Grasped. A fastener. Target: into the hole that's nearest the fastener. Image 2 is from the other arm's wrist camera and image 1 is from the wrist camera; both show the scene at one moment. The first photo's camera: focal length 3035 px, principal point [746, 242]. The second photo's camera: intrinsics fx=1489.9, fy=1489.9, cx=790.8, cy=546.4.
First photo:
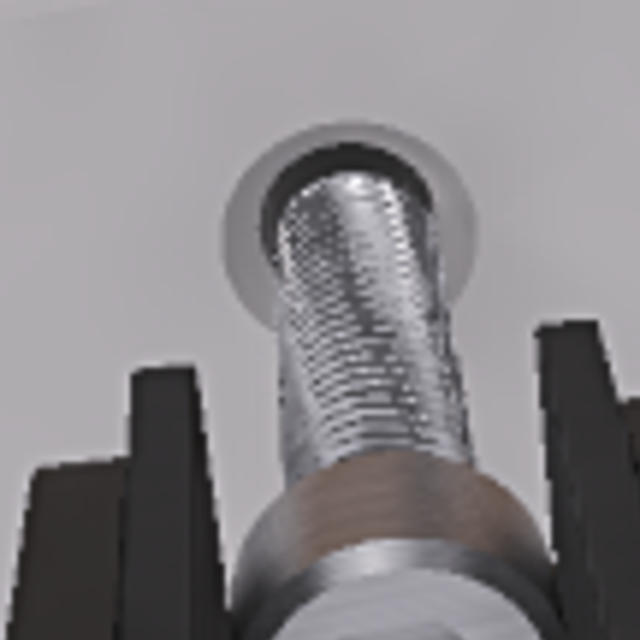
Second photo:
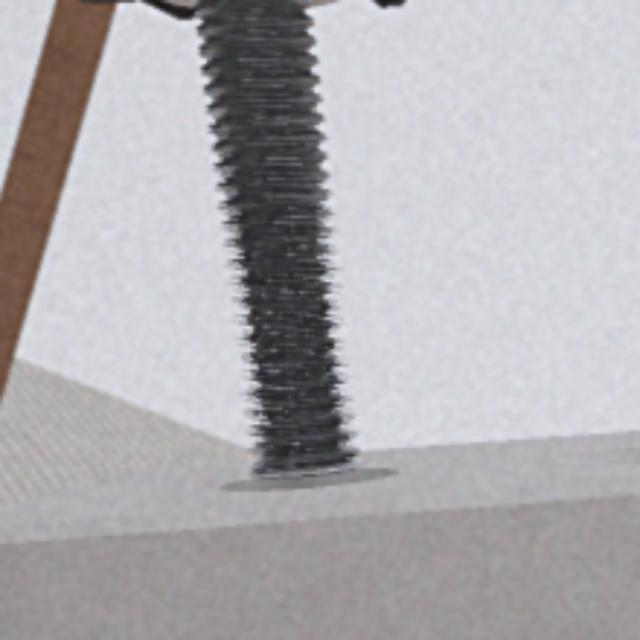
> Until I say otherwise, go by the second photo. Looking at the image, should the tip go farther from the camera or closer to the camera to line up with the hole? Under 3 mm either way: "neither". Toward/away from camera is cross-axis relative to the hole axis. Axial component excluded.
neither
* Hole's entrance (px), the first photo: [350, 240]
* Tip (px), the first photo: [355, 244]
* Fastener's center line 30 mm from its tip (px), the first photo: [389, 559]
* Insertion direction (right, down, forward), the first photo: [-0.16, -0.41, 0.90]
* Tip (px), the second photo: [307, 472]
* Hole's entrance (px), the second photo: [310, 479]
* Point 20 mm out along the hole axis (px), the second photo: [277, 191]
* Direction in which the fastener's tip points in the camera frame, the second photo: [0.06, 0.98, 0.16]
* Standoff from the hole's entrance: 0.05 cm
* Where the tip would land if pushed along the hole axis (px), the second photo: [307, 479]
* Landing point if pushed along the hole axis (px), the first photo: [354, 240]
